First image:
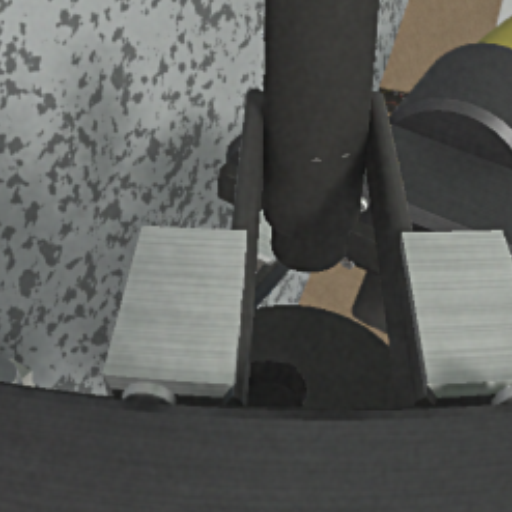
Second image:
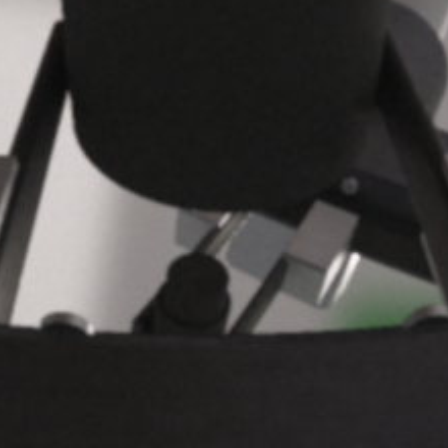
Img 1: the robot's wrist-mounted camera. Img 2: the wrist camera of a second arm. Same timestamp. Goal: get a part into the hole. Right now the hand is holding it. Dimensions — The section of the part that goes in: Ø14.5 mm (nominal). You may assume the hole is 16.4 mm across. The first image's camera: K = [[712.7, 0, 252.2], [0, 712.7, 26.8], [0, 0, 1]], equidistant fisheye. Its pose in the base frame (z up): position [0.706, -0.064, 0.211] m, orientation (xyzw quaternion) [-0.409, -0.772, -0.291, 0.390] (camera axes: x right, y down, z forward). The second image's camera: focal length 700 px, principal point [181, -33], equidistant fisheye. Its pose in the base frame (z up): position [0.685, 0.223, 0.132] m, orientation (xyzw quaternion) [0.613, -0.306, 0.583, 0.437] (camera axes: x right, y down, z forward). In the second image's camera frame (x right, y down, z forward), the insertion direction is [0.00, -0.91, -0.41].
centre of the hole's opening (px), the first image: [271, 387]
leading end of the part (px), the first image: [309, 248]
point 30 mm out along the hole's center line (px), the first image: [284, 307]
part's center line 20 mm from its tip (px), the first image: [314, 163]
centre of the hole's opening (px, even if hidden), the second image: [194, 105]
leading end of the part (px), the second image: [198, 273]
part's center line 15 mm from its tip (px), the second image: [191, 313]
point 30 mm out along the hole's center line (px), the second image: [192, 216]
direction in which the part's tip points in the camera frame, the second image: [0.09, -0.91, -0.41]
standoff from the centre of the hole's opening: 45.3 mm
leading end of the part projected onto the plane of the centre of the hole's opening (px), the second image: [202, 116]
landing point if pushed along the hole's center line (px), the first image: [284, 380]

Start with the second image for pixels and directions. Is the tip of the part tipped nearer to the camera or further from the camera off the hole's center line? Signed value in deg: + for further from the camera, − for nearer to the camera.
+1

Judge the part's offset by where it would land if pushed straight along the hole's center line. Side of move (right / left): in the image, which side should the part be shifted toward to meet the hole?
Left

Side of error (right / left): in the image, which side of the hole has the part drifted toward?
Right

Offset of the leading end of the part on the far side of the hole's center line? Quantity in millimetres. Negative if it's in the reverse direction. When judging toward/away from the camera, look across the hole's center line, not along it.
-3.6

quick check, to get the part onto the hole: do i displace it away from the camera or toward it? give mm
away from the camera, 3.6 mm

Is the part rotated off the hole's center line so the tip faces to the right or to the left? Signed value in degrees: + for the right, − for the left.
+5

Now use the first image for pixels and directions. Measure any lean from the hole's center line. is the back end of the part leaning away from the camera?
yes

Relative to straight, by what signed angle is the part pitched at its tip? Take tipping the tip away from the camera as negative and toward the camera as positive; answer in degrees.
+2°
